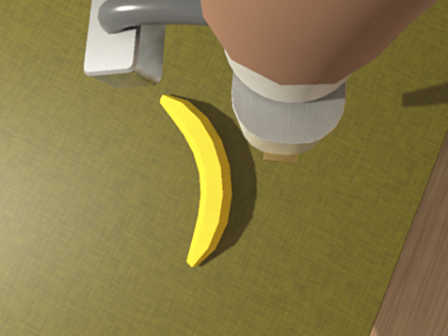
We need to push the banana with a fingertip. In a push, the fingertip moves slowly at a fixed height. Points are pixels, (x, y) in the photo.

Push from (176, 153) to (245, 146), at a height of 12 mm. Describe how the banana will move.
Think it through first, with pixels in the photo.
In the photo, it goes mostly right.
The center of mass is at (205, 171).
The push's line passes above the center of mass.
Pushing right, above the center of mass, turns it clockwise.
Answer: It slides, and turns clockwise by about 40° (seen from above).
